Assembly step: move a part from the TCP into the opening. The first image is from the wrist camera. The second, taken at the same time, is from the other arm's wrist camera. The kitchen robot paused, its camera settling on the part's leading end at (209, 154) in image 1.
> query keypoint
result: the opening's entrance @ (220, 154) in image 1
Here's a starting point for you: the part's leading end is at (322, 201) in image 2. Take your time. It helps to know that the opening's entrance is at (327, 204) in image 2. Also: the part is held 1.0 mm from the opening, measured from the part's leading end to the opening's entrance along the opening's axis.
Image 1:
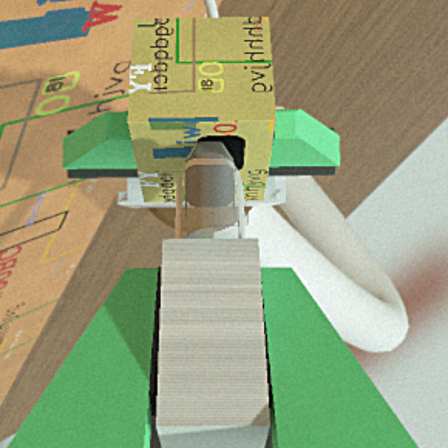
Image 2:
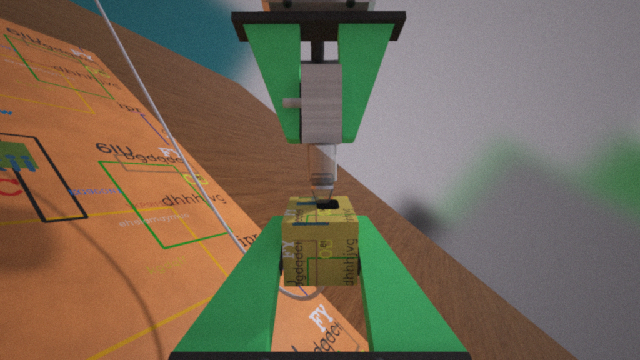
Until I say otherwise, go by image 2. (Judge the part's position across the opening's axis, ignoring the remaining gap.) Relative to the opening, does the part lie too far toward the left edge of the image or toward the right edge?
It lies too far toward the left edge.
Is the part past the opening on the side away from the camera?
Yes
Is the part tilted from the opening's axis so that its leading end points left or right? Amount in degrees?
0°
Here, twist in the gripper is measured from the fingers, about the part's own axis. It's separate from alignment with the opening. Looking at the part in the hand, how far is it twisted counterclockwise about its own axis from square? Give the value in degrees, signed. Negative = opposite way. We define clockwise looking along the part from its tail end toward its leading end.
0
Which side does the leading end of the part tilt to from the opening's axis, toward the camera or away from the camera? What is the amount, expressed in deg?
7° toward
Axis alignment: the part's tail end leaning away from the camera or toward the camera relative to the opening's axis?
Away
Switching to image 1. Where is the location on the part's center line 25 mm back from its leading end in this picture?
(210, 242)
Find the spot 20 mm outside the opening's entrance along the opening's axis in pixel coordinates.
(222, 227)
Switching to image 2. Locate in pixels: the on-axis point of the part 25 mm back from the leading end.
(321, 155)
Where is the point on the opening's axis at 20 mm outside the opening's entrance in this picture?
(327, 167)
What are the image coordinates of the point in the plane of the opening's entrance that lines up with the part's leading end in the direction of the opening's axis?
(322, 203)
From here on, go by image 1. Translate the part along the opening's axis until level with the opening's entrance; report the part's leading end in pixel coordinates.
(209, 151)
